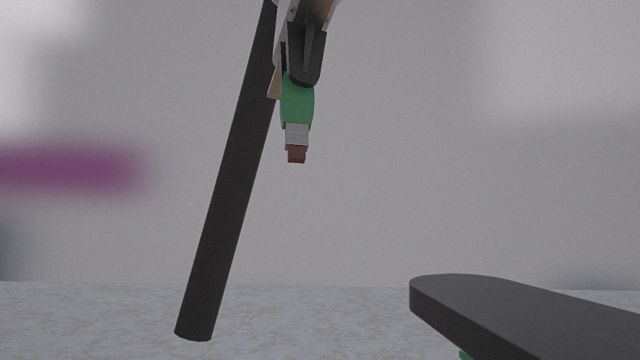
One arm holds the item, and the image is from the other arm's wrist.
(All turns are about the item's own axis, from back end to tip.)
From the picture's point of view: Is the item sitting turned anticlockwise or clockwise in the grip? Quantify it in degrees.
10° anticlockwise
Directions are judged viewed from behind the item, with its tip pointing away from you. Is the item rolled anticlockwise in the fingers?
no
